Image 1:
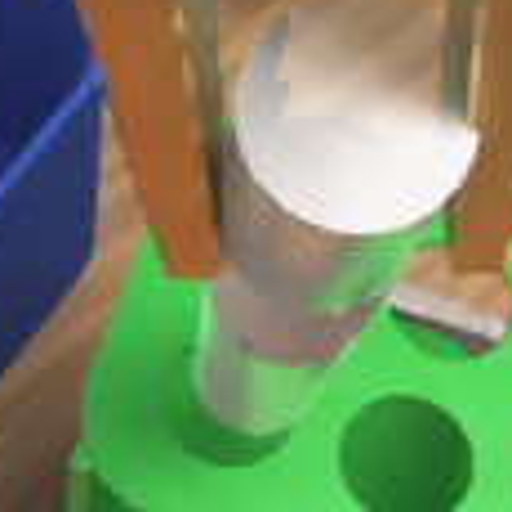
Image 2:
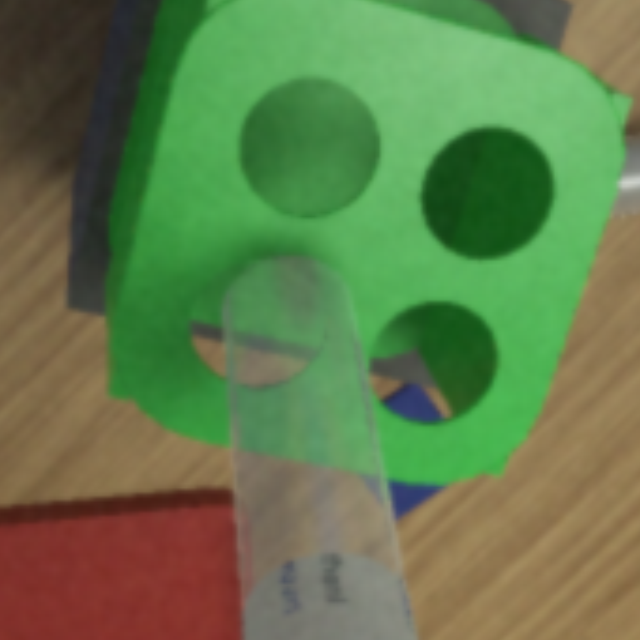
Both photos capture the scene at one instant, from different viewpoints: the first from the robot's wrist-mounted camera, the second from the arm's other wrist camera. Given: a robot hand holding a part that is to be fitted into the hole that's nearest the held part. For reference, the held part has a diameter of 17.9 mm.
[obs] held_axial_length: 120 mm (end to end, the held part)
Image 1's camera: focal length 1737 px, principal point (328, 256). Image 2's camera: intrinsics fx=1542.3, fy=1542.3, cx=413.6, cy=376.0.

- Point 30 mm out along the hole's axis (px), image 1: (253, 309)
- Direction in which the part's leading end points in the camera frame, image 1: [-0.10, 0.22, 0.97]
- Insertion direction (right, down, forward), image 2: [-0.19, -0.37, 0.91]
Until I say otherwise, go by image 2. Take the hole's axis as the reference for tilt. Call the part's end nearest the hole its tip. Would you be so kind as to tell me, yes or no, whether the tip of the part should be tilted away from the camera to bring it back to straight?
Yes
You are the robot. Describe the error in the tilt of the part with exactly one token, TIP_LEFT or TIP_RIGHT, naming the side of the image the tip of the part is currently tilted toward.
TIP_RIGHT
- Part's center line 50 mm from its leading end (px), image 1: (284, 300)
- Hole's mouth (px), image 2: (260, 325)
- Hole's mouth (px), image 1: (229, 401)
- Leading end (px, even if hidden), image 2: (287, 307)
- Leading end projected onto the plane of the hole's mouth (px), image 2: (285, 300)
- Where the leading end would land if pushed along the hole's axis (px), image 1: (255, 379)
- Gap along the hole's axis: 3 mm
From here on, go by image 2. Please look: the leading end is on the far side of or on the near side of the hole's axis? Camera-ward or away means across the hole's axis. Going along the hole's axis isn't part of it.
Near side
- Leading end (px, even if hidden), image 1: (257, 371)
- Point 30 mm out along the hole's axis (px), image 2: (284, 408)
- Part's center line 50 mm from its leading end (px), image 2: (319, 553)
